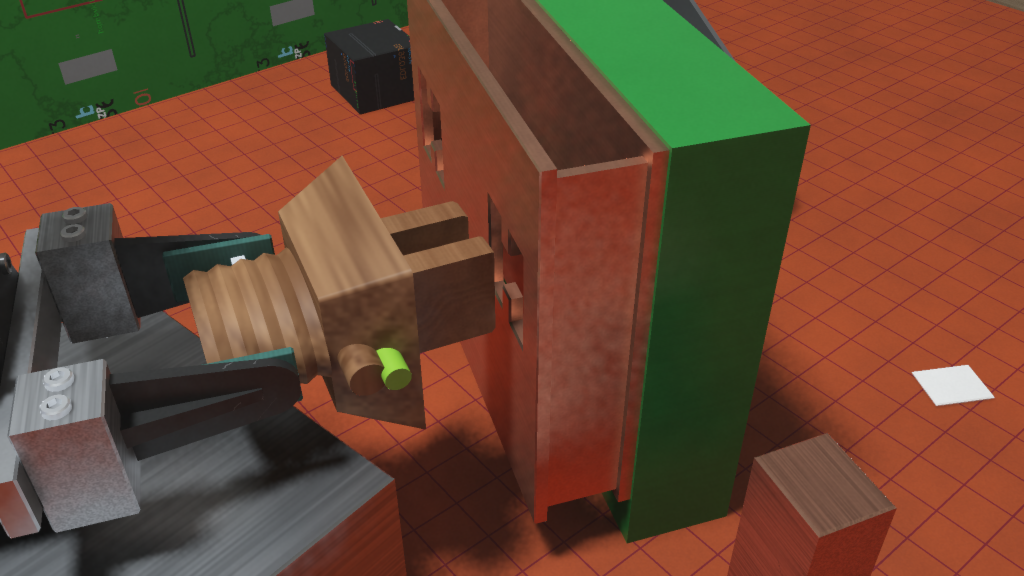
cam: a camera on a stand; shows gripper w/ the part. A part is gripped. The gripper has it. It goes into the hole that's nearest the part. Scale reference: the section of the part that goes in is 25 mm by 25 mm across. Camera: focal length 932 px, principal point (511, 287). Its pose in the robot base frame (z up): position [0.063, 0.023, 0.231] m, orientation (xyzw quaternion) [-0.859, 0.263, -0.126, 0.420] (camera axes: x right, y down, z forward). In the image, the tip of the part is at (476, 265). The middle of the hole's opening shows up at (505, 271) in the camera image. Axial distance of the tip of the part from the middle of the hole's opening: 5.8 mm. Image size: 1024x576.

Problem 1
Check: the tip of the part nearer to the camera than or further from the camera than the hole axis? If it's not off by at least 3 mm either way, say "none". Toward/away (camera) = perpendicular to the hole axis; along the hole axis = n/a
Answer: Further
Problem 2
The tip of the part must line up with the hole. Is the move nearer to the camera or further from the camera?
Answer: Nearer
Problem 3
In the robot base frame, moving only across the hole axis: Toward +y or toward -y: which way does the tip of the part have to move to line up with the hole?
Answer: -y
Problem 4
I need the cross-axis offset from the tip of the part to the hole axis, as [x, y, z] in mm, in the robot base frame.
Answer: [-1.8, -6.0, 1.2]
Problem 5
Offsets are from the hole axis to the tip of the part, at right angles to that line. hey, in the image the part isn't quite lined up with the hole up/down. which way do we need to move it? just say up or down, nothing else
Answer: down
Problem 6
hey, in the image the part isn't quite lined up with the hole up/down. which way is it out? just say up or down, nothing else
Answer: up
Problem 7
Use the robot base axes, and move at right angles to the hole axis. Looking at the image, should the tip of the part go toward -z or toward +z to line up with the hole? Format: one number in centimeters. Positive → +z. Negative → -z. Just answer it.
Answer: 0.12
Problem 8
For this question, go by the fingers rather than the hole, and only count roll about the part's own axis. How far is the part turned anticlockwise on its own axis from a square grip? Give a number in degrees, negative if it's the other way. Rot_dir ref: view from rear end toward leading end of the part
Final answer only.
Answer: 0
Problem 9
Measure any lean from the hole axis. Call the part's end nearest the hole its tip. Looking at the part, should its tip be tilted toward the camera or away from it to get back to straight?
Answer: toward
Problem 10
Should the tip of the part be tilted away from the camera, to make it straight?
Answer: No
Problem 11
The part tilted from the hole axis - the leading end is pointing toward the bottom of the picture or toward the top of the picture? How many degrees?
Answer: Up, 4°
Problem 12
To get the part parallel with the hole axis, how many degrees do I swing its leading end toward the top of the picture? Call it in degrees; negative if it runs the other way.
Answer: -4
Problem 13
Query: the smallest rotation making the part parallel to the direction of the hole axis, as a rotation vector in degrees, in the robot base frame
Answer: [0, 0, -7]
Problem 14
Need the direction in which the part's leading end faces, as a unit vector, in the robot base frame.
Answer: [0.99, -0.17, 0.00]
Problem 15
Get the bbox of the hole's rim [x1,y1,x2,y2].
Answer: [488, 200, 522, 341]
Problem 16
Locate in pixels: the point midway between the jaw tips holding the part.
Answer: (286, 311)
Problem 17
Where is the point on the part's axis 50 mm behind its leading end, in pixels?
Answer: (284, 316)
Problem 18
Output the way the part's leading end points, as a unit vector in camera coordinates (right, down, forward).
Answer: [0.91, -0.25, 0.32]
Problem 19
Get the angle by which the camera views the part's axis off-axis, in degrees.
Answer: 73°
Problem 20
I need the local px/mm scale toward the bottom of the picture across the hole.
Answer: 4.0
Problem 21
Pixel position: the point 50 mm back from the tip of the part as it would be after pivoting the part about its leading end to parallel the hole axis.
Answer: (280, 302)
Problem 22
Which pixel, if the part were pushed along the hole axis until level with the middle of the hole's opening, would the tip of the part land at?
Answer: (498, 261)
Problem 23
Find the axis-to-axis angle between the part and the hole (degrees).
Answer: 7°
